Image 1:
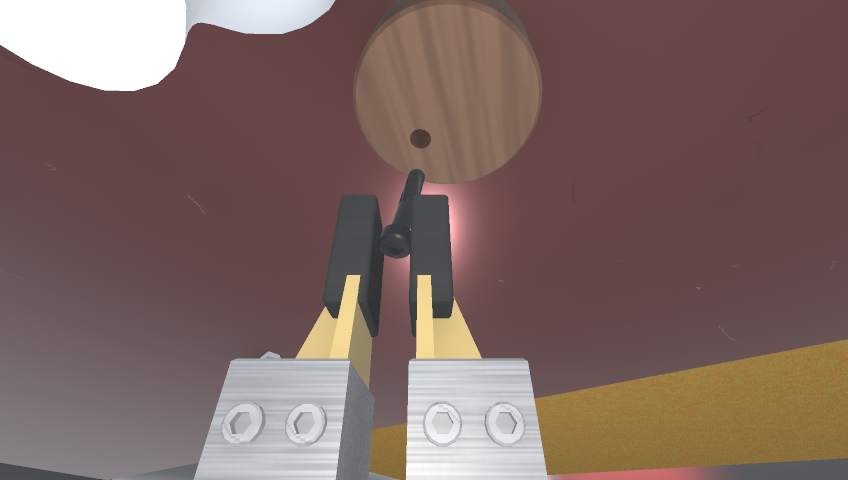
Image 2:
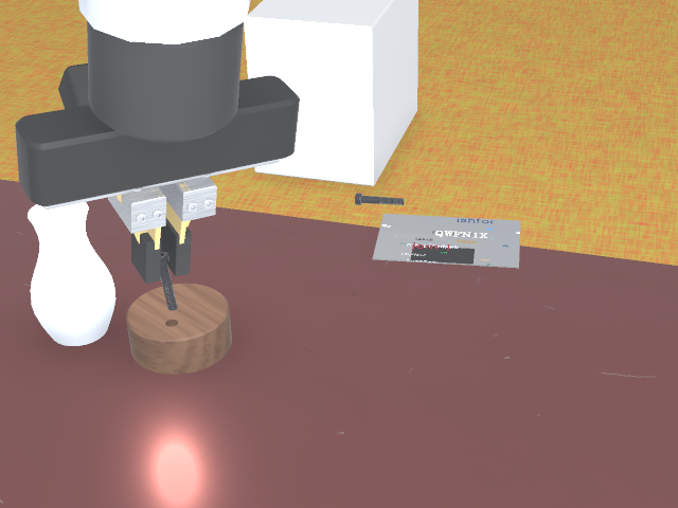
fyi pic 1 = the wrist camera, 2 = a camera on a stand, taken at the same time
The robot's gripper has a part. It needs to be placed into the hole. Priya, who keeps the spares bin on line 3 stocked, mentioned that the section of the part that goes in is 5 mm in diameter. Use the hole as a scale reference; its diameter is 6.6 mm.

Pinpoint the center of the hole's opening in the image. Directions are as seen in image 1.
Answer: (420, 139)

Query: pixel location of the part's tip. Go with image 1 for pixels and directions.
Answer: (416, 175)

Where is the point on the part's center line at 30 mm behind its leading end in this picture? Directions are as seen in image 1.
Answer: (395, 244)

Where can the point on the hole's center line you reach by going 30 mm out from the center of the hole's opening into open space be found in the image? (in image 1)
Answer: (410, 203)

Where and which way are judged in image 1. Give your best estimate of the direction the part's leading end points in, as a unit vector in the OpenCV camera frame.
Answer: [0.15, -0.66, 0.74]

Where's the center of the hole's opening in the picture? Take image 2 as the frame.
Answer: (171, 322)

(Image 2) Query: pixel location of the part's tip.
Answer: (173, 308)

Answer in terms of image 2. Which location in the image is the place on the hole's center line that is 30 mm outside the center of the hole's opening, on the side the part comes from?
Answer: (165, 273)

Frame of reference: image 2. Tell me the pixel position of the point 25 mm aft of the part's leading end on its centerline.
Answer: (162, 265)

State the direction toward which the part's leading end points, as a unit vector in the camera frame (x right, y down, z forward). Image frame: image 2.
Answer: [0.13, 0.86, 0.49]

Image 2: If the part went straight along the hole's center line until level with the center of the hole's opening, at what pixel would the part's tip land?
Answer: (175, 327)

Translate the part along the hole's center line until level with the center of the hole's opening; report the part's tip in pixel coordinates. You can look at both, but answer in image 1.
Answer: (420, 153)

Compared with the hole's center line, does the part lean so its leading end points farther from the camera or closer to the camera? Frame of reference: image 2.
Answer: Closer

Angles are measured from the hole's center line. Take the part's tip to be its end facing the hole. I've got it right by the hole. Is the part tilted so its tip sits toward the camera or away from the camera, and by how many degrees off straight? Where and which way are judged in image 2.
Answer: Tip toward the camera, 3°

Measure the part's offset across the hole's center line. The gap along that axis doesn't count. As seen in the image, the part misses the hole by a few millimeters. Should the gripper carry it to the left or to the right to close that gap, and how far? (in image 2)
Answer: To the left, 1.6 mm

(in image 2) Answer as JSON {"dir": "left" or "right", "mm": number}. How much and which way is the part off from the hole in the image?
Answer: {"dir": "right", "mm": 1.6}

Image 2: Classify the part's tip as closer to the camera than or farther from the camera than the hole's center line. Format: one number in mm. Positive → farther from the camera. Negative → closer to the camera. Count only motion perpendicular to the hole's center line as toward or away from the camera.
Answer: -4.7

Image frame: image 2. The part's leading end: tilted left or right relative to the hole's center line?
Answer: Right

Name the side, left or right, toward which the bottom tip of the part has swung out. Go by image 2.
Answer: right

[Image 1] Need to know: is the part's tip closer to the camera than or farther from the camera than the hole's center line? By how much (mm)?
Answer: Farther, 4.9 mm
